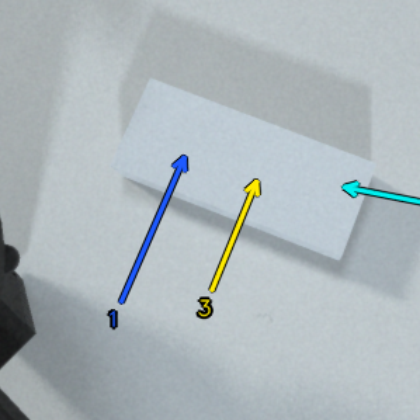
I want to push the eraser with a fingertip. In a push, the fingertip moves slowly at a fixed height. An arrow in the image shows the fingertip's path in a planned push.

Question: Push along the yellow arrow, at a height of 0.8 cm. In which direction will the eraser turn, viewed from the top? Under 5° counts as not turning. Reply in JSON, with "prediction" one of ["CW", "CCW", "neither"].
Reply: {"prediction": "CCW"}
